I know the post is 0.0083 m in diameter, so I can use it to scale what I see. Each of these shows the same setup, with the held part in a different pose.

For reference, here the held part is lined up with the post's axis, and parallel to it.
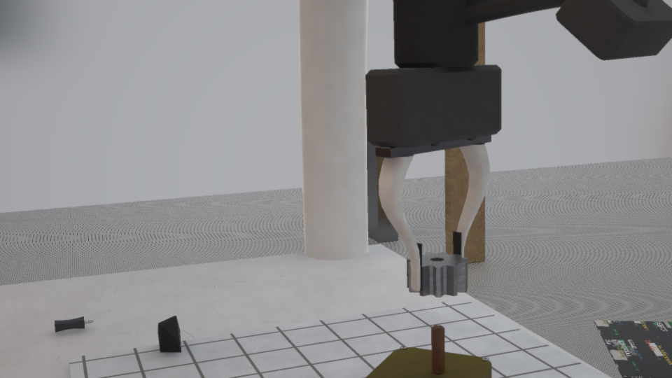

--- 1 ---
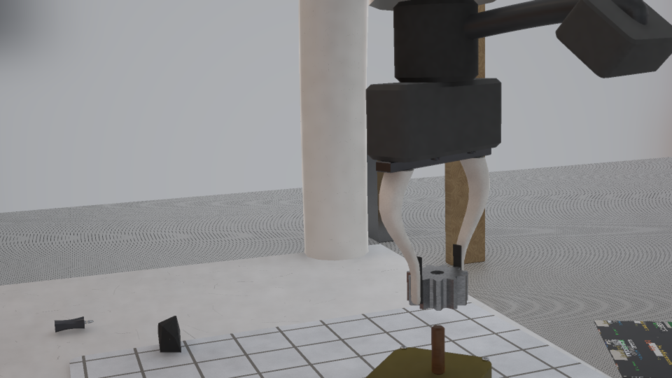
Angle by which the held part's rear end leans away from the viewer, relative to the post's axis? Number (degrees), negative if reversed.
0.1
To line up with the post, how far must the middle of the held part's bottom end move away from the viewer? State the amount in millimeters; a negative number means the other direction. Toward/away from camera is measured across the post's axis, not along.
0
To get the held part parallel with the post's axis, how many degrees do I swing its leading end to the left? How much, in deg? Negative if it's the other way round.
0.0
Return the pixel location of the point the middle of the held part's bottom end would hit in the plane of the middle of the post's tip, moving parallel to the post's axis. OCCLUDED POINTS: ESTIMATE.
[437, 326]

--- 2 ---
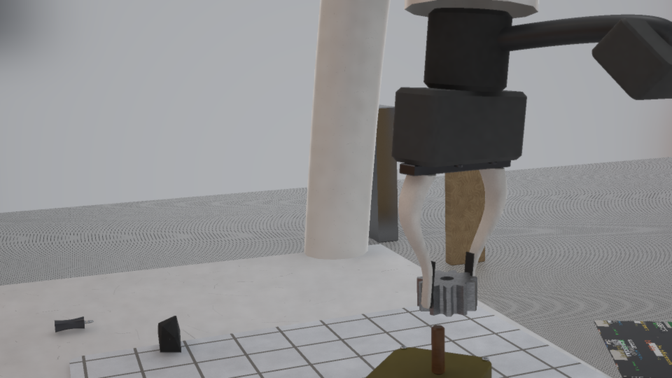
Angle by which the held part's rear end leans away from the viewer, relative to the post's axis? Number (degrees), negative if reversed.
-0.8
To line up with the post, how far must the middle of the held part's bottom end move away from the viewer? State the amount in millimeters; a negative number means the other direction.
-6
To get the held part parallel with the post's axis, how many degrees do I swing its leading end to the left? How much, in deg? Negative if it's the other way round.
0.4
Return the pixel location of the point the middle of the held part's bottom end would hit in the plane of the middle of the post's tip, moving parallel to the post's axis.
[447, 323]

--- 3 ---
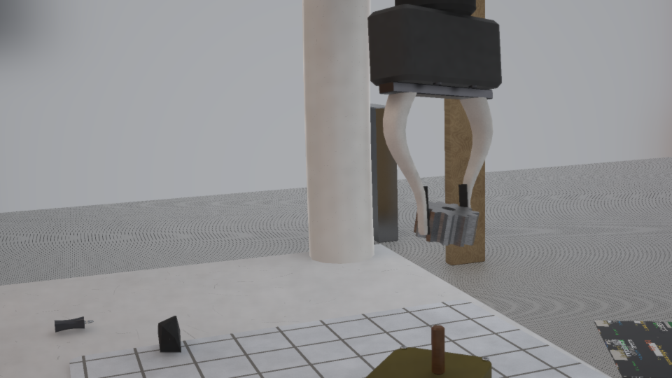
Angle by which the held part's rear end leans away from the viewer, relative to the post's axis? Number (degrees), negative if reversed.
-0.9
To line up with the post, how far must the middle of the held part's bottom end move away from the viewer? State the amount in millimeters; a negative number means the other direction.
-1
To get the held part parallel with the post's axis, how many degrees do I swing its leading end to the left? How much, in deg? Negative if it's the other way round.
-9.8
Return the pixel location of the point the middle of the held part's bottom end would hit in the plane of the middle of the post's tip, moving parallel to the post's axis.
[444, 326]

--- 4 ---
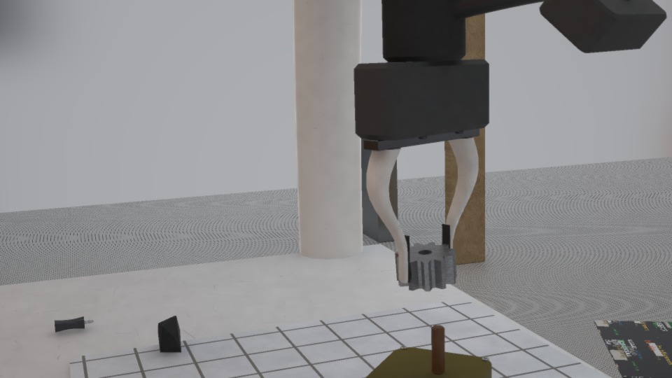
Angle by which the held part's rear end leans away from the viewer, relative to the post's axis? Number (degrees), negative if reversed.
-5.8
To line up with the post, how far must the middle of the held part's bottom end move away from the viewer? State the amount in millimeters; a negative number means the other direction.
-6
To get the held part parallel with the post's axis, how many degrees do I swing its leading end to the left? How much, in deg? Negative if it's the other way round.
2.7
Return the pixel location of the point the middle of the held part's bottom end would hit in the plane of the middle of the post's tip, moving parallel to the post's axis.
[427, 323]
